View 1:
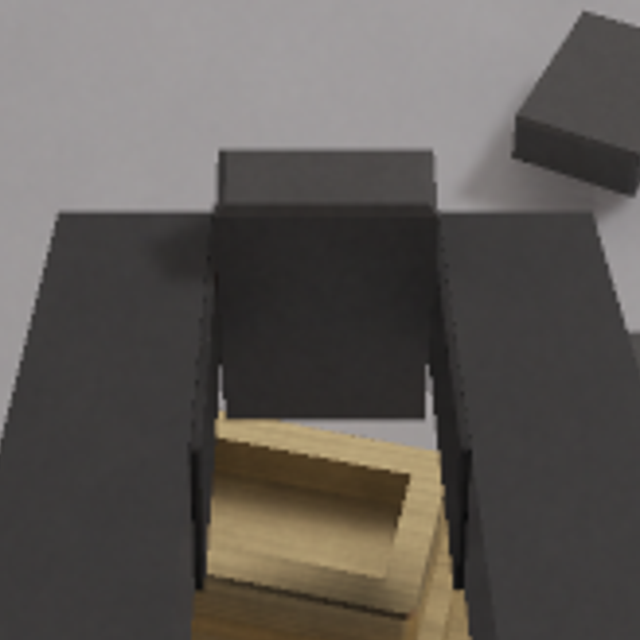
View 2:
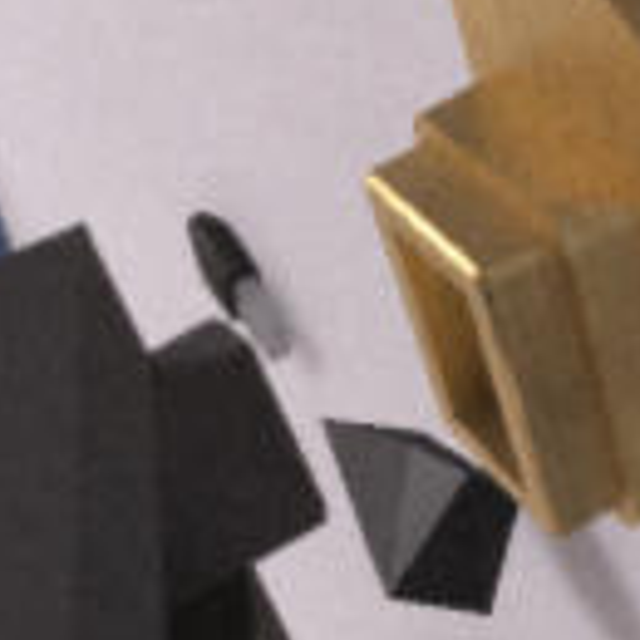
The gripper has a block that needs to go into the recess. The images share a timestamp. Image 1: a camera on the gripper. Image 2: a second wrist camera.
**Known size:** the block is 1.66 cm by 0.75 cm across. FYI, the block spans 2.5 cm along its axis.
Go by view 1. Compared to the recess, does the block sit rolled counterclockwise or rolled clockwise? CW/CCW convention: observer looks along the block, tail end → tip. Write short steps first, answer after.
Across its tip, its midline runs from x=234, y=392 to x=413, y=392
Matched to the recess, that would run from x=237, y=376 to x=411, y=409
So it's rolled about 14° counterclockwise
Answer: counterclockwise
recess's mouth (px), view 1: x=284, y=502
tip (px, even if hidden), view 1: x=324, y=392
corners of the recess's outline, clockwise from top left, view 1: x=190, y=431, x=411, y=474, x=384, y=578, x=153, y=531
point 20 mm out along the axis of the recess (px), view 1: x=282, y=355
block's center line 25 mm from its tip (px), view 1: x=326, y=177
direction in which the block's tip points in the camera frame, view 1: [0.00, 0.71, 0.71]
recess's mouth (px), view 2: x=459, y=361
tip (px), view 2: x=277, y=415
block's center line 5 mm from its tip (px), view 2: x=221, y=446
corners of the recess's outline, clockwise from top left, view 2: x=390, y=224, x=467, y=295, x=527, y=494, x=453, y=417
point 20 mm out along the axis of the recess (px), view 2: x=238, y=486
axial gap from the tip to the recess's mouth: 14.8 mm
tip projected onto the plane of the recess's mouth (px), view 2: x=441, y=322
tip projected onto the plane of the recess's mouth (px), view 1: x=322, y=498
